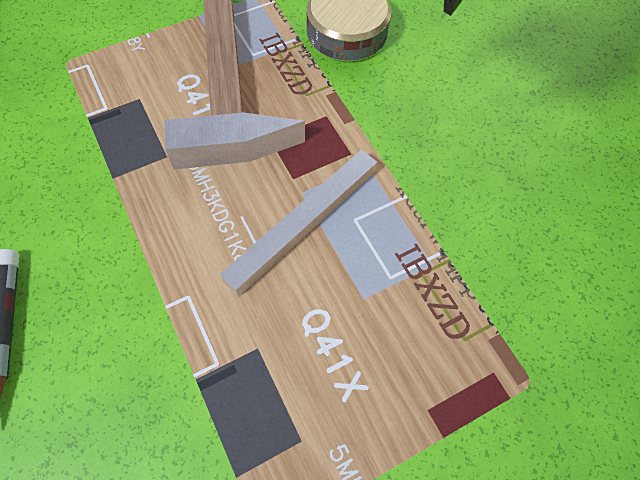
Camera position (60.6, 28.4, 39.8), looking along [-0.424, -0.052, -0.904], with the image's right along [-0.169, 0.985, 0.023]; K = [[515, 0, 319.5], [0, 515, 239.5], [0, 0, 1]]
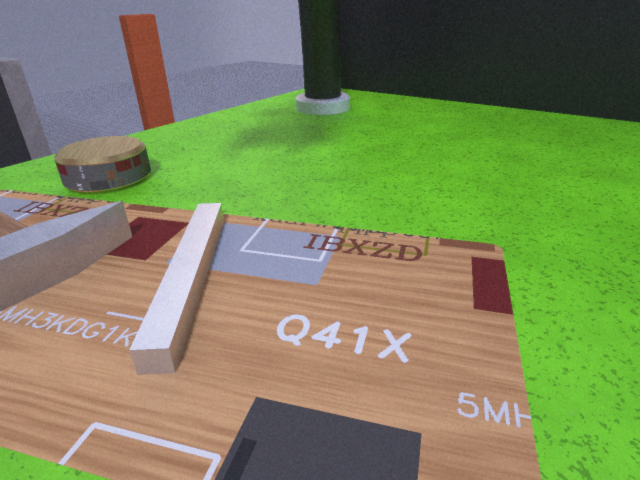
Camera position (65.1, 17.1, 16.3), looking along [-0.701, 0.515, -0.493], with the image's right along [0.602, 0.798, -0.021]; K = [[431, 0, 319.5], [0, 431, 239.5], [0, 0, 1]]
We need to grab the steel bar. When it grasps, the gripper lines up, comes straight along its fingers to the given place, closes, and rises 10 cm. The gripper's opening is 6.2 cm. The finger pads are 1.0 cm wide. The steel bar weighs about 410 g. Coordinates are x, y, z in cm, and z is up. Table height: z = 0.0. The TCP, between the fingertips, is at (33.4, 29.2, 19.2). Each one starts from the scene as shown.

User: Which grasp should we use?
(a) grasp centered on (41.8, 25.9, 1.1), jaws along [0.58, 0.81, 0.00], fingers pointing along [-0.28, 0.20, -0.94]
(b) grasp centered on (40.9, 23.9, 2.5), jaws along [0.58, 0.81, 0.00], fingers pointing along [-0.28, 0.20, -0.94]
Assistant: (a)
